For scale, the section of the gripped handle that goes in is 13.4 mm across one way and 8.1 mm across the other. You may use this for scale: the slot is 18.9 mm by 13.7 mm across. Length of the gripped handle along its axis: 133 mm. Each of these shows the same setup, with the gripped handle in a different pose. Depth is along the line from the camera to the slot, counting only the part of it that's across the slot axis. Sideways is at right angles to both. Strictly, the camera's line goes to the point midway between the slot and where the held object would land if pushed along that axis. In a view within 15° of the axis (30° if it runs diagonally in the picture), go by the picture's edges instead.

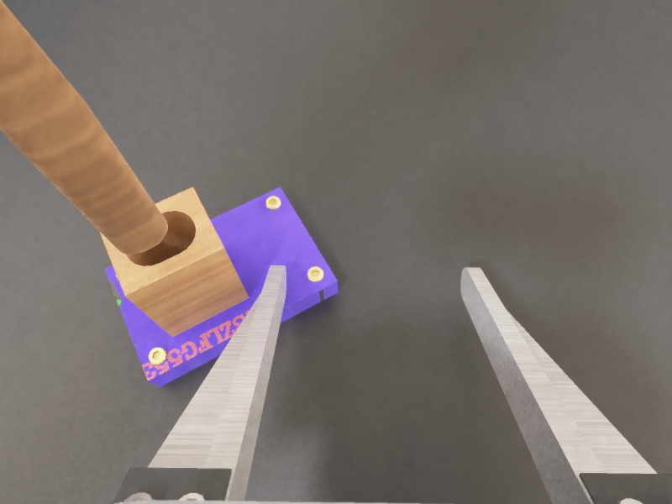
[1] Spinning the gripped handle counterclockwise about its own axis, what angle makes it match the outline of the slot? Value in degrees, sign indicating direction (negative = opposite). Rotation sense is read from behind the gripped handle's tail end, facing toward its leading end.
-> -4
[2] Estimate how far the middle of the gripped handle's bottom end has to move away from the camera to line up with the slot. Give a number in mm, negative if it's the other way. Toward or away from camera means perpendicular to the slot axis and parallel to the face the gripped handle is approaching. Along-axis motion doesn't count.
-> 0.3
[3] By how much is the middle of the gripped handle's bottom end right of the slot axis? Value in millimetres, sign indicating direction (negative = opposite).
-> -3.0
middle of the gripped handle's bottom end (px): [147, 240]

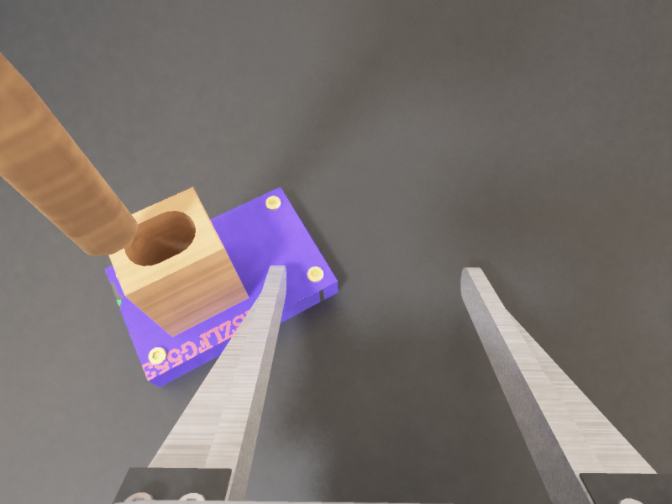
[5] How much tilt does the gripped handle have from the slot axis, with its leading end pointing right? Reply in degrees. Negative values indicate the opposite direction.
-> 0
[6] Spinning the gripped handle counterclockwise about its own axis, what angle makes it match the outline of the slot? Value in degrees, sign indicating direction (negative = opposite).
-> -5
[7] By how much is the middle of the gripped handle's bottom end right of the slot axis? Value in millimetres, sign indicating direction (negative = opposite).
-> -8.7
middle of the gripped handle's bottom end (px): [117, 242]
